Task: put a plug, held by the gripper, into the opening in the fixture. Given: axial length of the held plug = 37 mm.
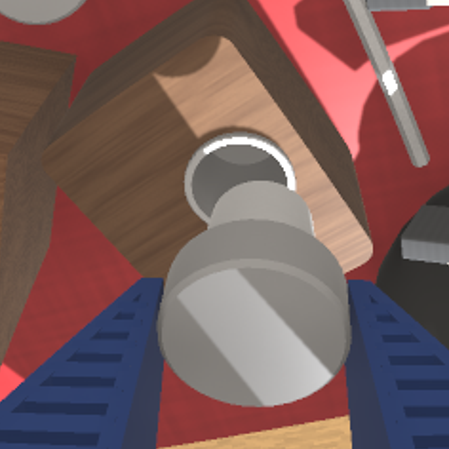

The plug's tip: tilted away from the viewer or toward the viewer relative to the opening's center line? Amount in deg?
0°
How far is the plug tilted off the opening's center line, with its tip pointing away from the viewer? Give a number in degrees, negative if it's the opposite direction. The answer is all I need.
0
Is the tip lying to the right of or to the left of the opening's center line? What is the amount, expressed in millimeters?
5.3 mm right
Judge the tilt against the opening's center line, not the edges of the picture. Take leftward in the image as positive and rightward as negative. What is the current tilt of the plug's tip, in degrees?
-2°
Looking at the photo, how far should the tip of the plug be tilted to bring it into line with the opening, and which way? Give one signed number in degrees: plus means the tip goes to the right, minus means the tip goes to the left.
-2°
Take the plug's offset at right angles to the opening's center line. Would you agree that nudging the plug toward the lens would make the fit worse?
Yes
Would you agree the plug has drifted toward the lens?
Yes
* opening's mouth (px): (239, 186)
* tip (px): (261, 225)
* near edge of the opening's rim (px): (240, 143)
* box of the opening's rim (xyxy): [191, 143, 287, 227]
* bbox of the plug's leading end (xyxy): [211, 180, 312, 266]
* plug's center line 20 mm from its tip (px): (257, 281)
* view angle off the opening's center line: 29°
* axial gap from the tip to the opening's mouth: 30.9 mm
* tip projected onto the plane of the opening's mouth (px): (261, 159)
